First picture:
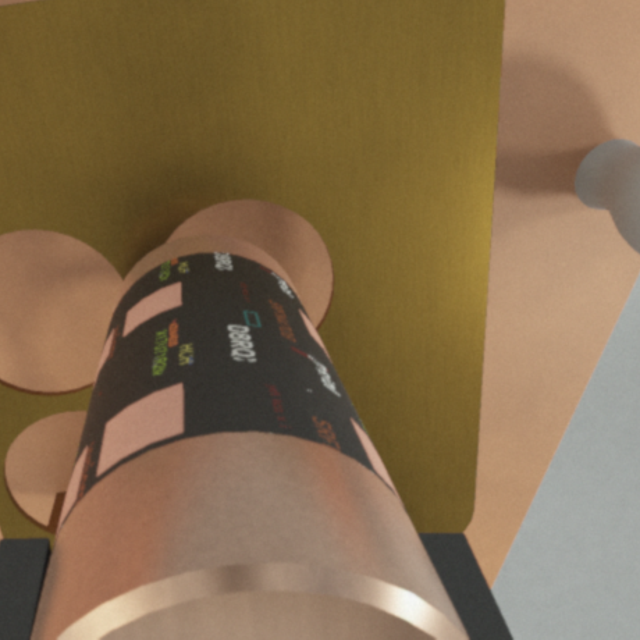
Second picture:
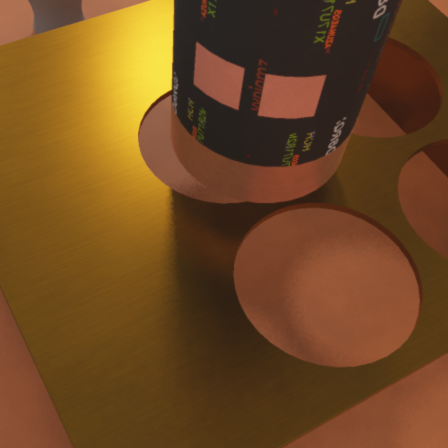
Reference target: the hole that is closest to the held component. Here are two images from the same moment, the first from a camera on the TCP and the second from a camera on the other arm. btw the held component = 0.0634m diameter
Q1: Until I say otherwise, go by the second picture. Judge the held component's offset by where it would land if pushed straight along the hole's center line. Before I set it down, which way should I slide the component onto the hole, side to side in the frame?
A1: Left
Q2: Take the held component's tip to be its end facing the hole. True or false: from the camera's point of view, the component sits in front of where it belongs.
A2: True
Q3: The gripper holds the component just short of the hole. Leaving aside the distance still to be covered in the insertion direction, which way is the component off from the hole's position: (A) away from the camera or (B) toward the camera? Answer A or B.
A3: B
